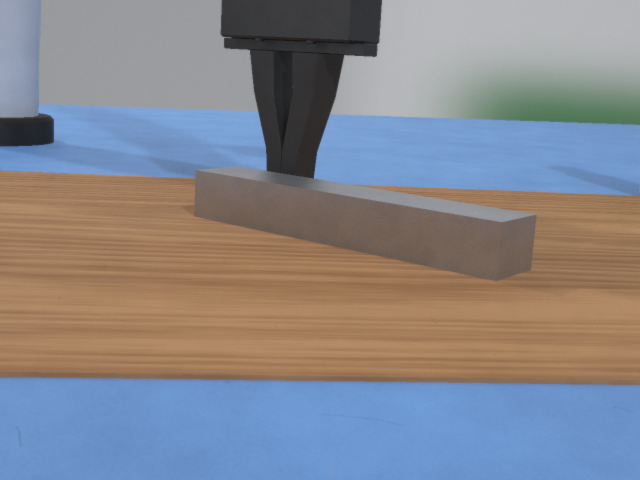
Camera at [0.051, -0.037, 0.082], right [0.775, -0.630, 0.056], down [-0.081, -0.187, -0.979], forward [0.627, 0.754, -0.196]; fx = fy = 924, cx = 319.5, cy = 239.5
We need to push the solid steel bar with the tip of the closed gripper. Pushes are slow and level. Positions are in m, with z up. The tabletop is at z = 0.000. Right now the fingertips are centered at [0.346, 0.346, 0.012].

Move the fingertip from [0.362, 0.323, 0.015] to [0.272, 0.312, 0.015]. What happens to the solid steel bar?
It slides, and turns counterclockwise by about 40° (seen from above).
